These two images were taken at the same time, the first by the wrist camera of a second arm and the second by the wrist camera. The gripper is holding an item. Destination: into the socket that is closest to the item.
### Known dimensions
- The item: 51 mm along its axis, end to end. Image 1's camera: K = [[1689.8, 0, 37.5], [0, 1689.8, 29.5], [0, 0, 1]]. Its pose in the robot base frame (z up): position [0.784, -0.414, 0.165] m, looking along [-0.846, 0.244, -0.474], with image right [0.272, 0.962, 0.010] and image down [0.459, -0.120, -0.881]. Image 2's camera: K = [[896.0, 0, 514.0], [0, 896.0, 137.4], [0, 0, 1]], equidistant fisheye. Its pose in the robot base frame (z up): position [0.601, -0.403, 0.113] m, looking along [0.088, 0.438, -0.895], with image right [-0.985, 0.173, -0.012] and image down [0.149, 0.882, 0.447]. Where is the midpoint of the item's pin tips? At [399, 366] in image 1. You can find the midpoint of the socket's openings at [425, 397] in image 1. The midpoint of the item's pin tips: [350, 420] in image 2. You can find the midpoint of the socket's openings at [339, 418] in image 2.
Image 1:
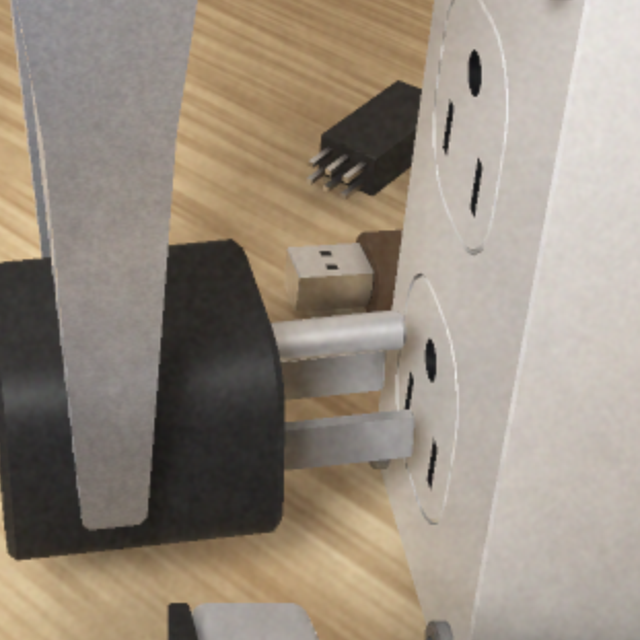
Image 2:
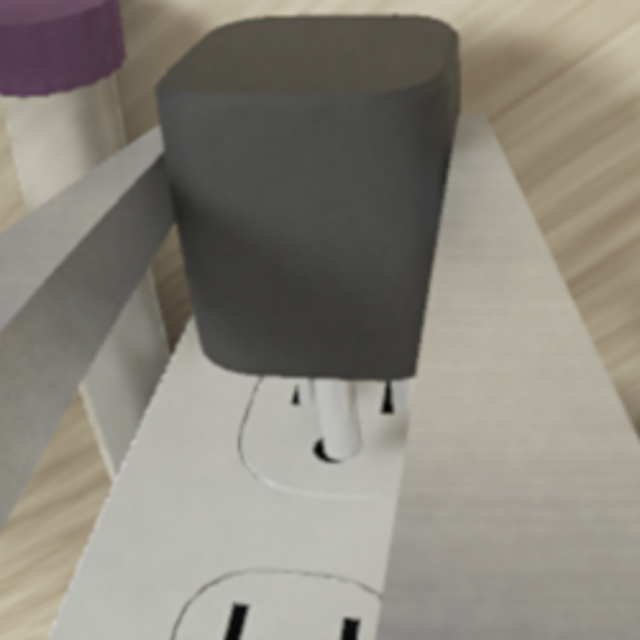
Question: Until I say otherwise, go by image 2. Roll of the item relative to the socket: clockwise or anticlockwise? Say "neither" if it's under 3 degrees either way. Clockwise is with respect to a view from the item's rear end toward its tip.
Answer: neither

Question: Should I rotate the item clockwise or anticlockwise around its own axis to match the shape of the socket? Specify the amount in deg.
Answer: Clockwise, 1 degree

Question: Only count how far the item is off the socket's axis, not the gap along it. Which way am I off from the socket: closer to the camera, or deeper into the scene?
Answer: Closer to the camera.

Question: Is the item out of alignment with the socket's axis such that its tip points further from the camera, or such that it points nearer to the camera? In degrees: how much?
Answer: Nearer, 4 degrees

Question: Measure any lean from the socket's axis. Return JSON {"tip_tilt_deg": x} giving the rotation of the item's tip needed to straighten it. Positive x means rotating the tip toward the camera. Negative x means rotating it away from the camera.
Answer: {"tip_tilt_deg": -4}

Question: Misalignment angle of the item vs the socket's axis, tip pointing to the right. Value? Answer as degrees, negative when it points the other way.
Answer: 3

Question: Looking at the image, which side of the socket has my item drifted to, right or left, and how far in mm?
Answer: Right, 1.5 mm
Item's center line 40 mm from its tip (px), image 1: [81, 400]
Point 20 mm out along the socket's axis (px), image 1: [264, 399]
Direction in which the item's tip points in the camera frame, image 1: [0.99, -0.09, 0.06]
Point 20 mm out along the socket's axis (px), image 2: [332, 304]
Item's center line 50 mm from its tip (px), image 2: [314, 55]
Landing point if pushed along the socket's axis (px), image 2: [351, 436]
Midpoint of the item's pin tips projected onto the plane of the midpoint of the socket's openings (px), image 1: [424, 366]

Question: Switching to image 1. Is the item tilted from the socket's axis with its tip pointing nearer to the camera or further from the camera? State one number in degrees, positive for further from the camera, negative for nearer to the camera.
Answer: 1
